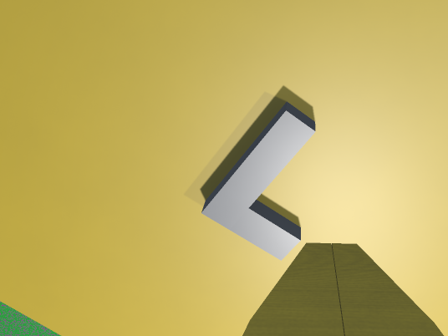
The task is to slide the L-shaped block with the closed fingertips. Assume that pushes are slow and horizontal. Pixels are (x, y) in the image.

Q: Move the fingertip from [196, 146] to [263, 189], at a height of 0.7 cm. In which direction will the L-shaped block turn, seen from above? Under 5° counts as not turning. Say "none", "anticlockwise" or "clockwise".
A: none
